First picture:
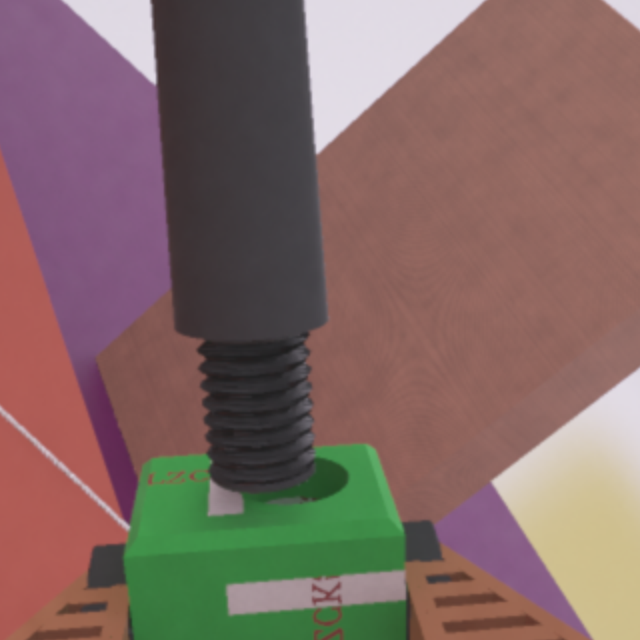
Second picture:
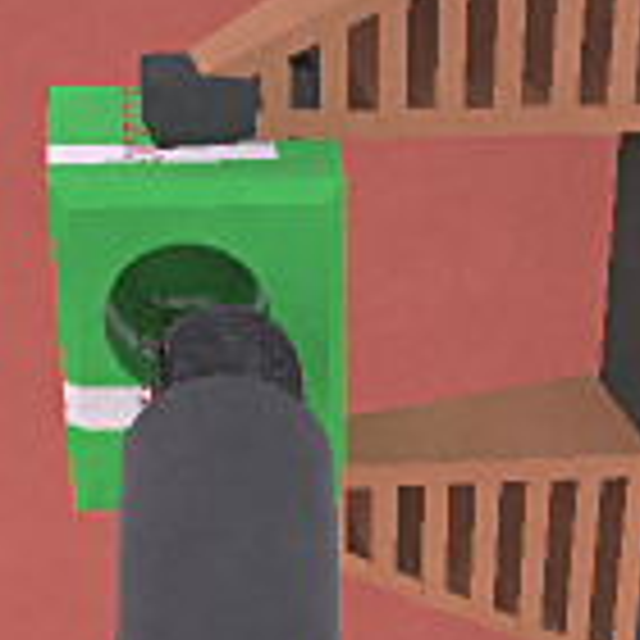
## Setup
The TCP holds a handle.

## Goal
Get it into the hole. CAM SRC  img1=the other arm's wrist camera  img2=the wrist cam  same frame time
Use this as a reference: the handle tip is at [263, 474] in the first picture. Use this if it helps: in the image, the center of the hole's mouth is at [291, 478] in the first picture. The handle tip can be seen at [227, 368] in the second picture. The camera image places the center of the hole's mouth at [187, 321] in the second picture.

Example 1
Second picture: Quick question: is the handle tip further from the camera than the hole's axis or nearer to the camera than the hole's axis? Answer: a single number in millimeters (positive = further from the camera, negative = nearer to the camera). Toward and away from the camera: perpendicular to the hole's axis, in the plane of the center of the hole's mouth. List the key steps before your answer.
The second picture: tip at [227, 368], hole at [187, 321]
The first picture: tip at [263, 474], hole at [291, 478]
Let g be the gap along the axis, d the offset away from the second picture's camera, and s the offset to the right in the second picture
s ≈ 3.6 mm
In the second picture it looks 5.2 mm out along the axis: 0.42 g + 0.91 d - 0.02 s = 5.2
In the first picture it looks 0.9 mm out along the axis: 0.91 g - 0.04 d - 0.42 s = 0.9
Solving: g = 2.8 mm, d = 4.5 mm
=> 4.5

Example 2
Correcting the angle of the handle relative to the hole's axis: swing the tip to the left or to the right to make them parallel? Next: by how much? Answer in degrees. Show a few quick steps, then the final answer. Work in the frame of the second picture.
Tip at [227, 368]
30 mm back along its center line: [227, 511]
If it were straight, that would be at [244, 509]
The difference has a component of 16.9 px to the left
At about 10.53 px/mm, that's 16.9 / 10.53 = 1.6 mm
Its tail end leans asin(1.6 / 30) = 3° that way, so its tip points to the right
=> 3 degrees left
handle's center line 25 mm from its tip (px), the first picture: [250, 304]
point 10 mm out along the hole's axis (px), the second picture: [191, 363]
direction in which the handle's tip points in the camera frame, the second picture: [-0.08, -0.62, 0.78]
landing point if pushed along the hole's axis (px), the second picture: [225, 356]
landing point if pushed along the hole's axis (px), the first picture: [264, 491]

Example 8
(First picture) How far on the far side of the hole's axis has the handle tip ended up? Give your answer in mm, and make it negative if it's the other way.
-4.0

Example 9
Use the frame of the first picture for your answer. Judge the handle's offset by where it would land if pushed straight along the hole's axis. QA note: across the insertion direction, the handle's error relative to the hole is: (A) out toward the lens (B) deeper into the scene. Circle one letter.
A
